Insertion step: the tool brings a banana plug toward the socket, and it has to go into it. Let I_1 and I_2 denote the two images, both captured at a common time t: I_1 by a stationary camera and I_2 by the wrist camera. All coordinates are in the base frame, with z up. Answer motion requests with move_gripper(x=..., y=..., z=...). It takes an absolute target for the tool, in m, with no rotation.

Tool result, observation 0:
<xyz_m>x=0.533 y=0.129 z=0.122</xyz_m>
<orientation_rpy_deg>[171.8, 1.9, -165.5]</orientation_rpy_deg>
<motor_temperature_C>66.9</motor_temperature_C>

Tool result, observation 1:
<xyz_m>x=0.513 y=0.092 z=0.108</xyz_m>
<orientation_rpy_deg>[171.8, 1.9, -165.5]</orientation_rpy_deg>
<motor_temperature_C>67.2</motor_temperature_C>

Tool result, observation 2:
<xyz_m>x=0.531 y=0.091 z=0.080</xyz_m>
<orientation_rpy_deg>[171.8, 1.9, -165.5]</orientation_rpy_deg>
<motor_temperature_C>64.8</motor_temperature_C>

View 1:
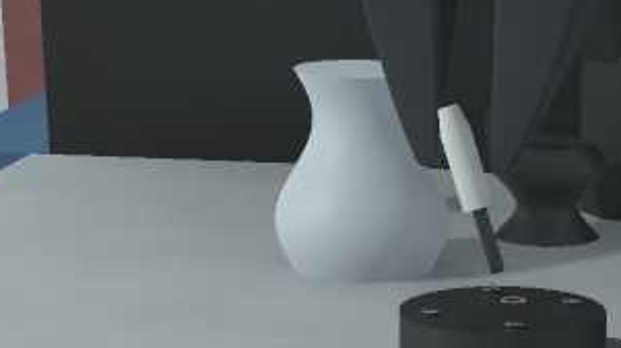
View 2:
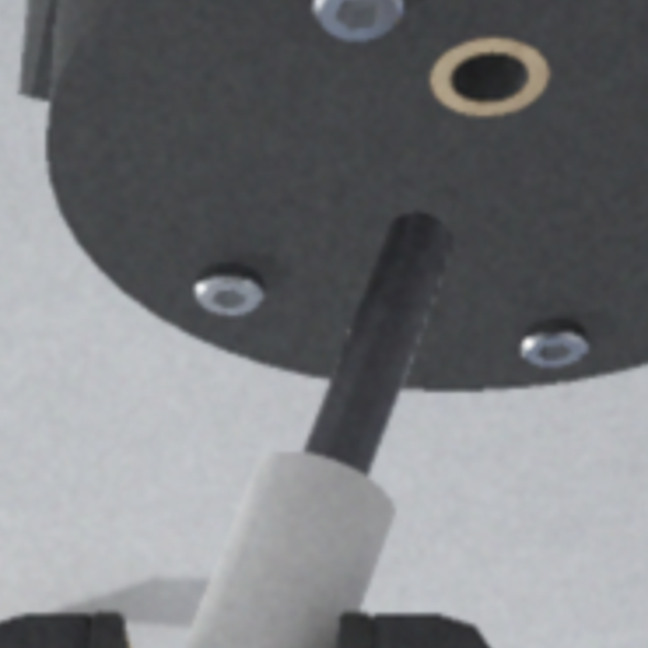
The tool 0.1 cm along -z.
move_gripper(x=0.531, y=0.091, z=0.079)
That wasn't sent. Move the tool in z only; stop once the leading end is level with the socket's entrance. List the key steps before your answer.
Now at x=0.531 y=0.091 z=0.080
Move by x=0.000 y=0.000 z=-0.008
x: 0.531 + 0.000 = 0.531
y: 0.091 + 0.000 = 0.091
z: 0.080 - 0.008 = 0.072
So: move_gripper(x=0.531, y=0.091, z=0.072)
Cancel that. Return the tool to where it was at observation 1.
move_gripper(x=0.513, y=0.092, z=0.108)
